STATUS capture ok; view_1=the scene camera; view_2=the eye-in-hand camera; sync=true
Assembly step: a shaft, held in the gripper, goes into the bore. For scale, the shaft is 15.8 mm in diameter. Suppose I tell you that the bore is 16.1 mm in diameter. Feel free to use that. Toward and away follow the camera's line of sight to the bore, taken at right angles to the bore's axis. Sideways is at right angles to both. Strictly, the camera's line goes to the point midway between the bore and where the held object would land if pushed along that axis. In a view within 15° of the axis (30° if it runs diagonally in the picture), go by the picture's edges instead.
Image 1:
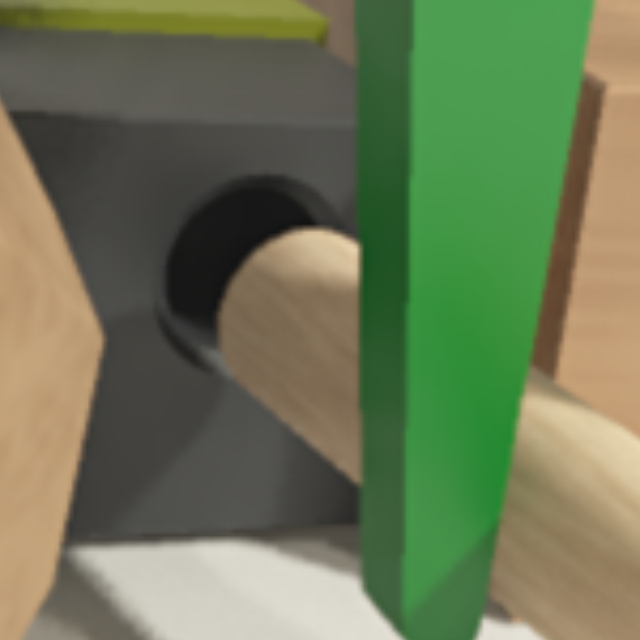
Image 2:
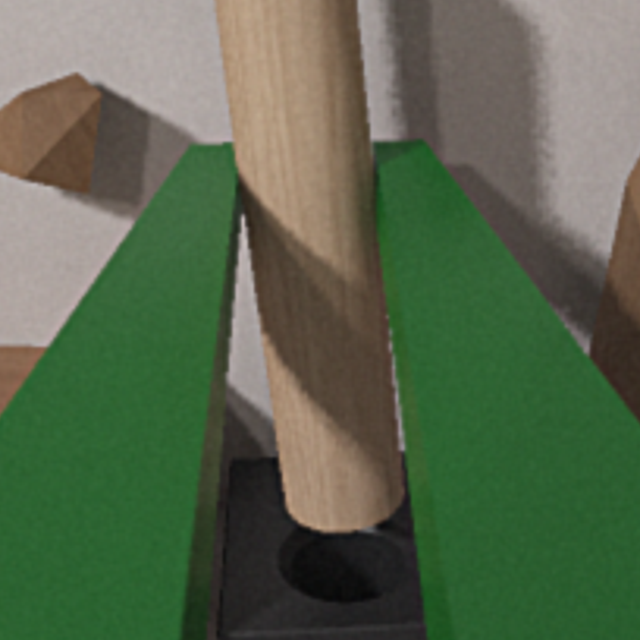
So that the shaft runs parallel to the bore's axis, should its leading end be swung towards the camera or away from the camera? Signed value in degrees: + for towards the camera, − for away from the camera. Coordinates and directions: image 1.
-3
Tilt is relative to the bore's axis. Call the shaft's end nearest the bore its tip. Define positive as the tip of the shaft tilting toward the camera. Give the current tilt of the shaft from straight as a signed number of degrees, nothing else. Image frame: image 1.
3
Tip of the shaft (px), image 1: (299, 315)
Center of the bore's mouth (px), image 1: (252, 276)
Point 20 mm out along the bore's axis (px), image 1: (344, 354)
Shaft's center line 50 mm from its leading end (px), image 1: (615, 557)
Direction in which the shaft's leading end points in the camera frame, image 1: [-0.46, -0.26, 0.85]
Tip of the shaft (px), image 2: (345, 494)
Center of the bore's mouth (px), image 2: (348, 556)
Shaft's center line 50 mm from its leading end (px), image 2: (302, 142)
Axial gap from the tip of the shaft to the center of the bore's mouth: 10.7 mm
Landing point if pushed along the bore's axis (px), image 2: (348, 556)
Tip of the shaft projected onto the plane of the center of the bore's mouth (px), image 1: (252, 275)
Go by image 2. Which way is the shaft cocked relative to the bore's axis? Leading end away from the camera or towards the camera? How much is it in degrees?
0 degrees
